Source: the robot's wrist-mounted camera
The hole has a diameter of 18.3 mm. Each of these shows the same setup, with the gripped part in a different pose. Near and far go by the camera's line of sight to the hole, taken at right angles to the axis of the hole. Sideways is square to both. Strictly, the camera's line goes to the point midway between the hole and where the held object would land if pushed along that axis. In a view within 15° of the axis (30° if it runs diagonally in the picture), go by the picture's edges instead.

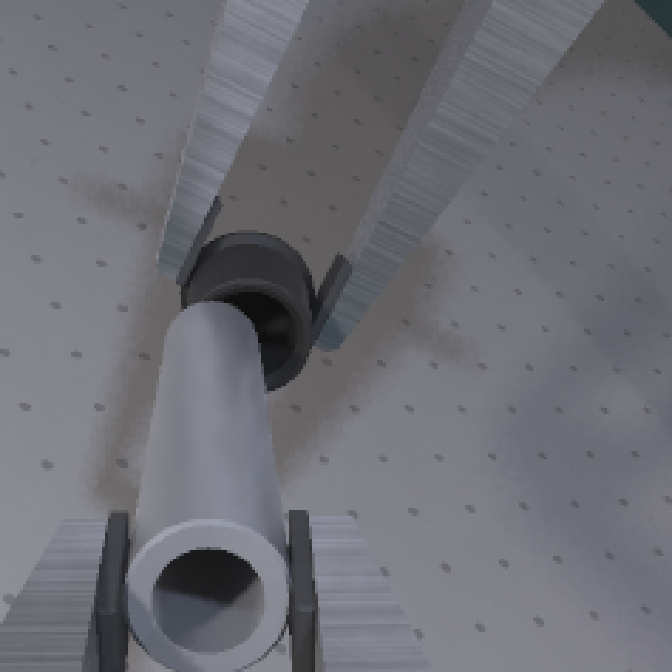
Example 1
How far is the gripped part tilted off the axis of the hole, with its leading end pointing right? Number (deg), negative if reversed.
-1
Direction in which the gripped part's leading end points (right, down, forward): [-0.08, -0.27, 0.96]

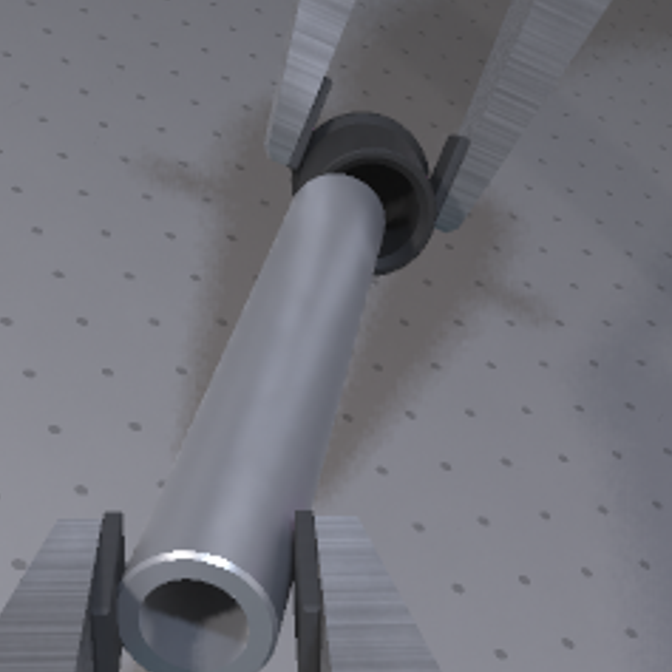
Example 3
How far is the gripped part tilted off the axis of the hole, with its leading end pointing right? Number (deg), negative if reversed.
11
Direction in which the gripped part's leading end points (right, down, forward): [0.13, -0.47, 0.87]

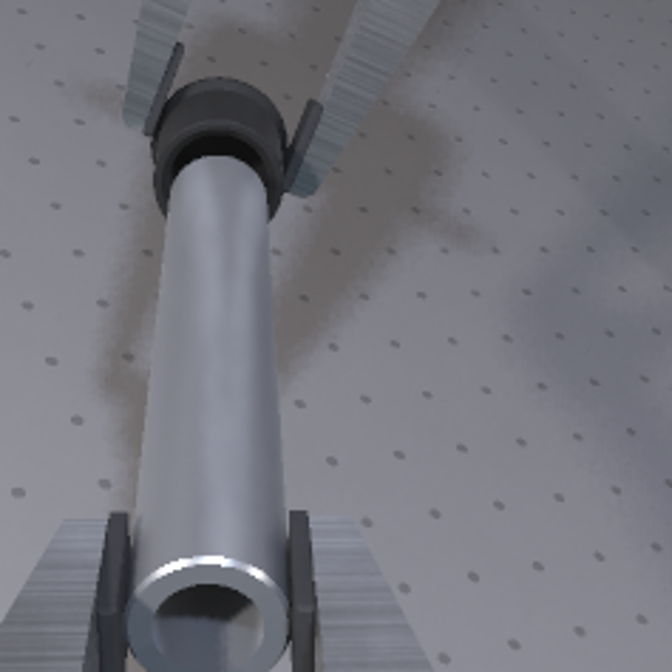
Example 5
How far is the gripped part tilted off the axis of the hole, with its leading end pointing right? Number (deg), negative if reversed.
0
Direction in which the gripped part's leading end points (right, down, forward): [-0.06, -0.50, 0.86]

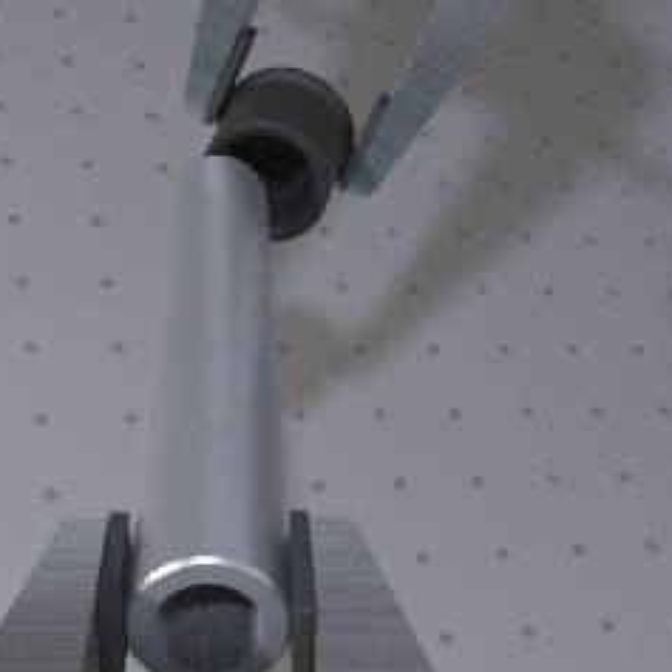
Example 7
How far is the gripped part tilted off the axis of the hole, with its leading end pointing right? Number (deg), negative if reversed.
-9
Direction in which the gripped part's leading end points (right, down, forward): [-0.06, -0.50, 0.86]

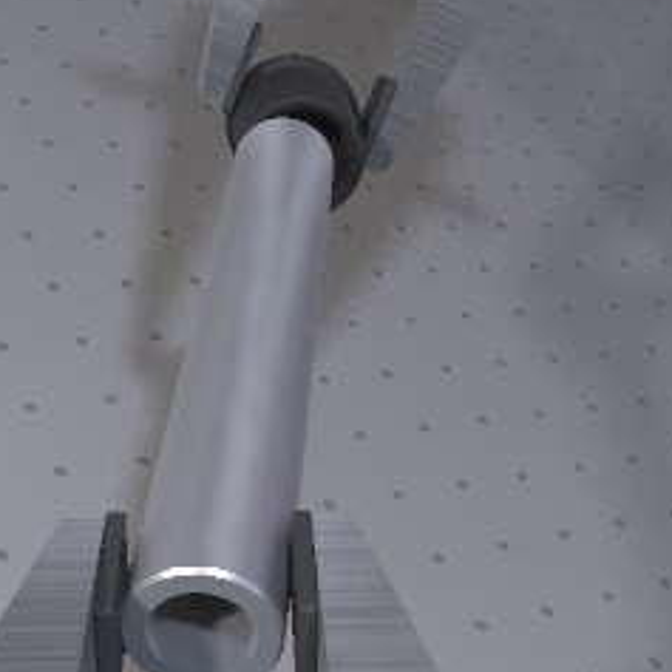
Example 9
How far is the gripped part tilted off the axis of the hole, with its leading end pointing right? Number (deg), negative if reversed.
9
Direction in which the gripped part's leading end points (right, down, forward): [0.04, -0.55, 0.83]

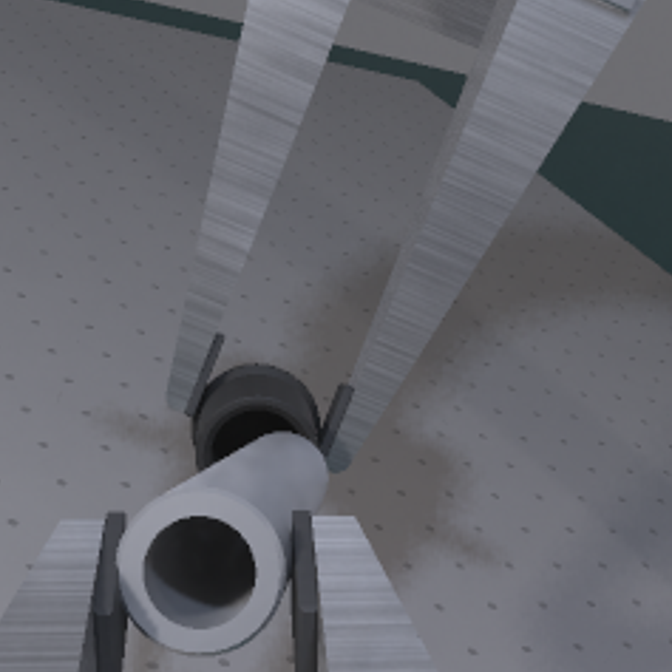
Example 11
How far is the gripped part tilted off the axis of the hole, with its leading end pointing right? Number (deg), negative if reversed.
5
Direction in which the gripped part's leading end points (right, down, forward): [0.04, -0.04, 1.00]

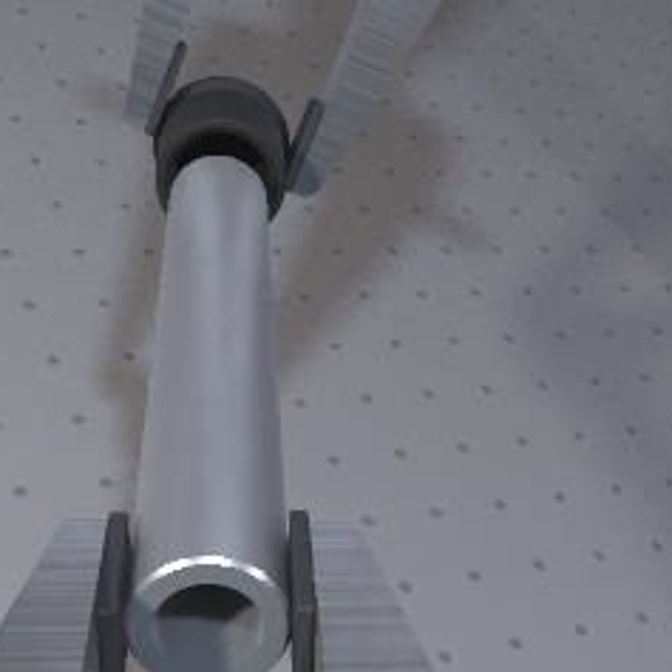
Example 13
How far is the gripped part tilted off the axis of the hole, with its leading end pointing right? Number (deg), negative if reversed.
0
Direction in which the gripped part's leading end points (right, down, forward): [-0.06, -0.50, 0.86]

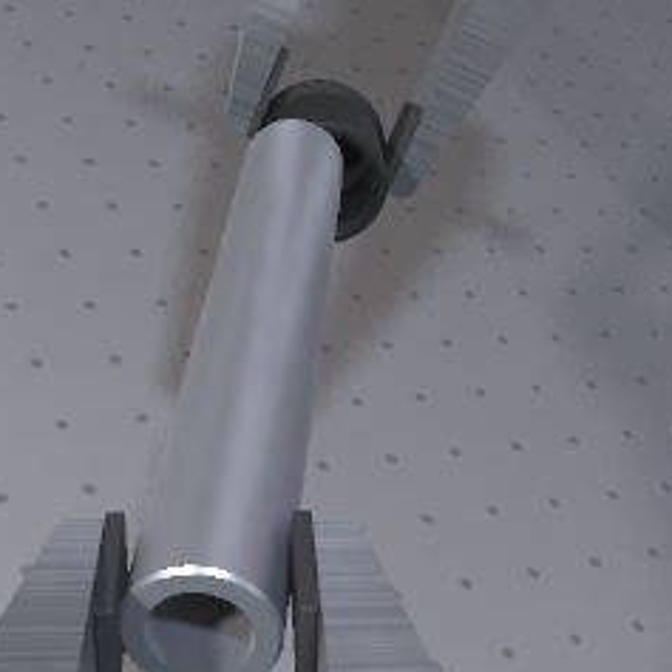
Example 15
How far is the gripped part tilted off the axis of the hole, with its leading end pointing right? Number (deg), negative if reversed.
7
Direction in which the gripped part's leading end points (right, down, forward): [0.06, -0.55, 0.83]
